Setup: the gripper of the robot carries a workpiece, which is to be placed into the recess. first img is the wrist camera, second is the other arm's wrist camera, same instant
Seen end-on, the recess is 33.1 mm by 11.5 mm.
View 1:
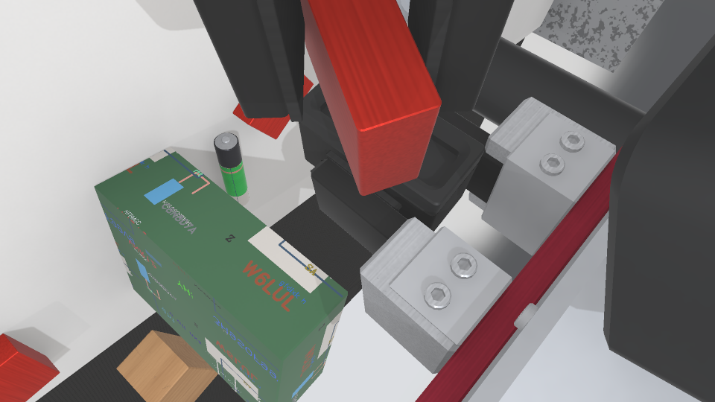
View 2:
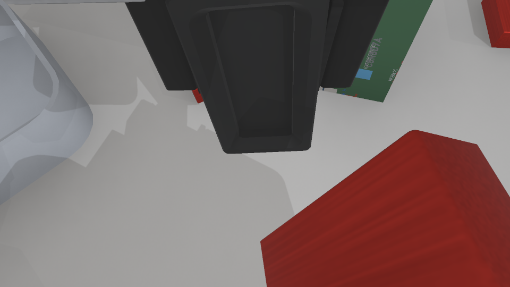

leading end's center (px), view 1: (359, 107)
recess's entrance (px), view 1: (388, 125)
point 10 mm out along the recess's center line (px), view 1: (391, 97)
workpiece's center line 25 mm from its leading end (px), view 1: (356, 12)
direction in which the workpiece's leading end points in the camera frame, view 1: [0.02, 0.29, 0.96]
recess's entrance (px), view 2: (259, 98)
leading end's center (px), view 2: (345, 202)
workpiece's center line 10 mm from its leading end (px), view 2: (370, 280)
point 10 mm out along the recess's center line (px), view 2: (260, 151)
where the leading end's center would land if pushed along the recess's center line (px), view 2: (330, 92)
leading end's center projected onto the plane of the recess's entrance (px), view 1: (358, 161)
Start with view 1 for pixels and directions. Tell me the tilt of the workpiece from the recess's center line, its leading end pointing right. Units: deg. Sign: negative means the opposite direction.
1.0
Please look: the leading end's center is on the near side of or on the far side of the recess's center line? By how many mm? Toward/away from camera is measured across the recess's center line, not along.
near side, 10 mm
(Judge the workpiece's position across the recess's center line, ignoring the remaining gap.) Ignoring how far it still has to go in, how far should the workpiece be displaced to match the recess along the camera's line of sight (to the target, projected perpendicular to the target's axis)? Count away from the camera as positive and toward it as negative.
+10 mm
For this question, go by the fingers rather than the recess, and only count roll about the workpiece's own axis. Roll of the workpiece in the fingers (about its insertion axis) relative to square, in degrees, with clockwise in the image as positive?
-17.5°
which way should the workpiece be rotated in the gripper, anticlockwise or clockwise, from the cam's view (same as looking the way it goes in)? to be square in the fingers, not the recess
clockwise
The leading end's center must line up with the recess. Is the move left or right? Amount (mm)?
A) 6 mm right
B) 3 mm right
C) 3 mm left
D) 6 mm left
A
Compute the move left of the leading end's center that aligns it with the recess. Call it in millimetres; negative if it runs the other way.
-6
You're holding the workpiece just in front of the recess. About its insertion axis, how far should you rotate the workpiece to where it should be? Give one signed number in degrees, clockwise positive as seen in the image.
-31.7°
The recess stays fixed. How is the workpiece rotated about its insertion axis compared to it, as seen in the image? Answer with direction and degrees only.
clockwise 31.7 degrees
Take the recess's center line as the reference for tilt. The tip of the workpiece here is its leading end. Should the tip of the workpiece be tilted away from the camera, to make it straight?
No
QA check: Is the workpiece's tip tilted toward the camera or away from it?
The tip is tilted 9.2° away from the camera.
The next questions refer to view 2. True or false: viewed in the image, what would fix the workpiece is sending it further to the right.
False
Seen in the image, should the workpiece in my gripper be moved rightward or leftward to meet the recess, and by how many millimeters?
Leftward, 12 mm
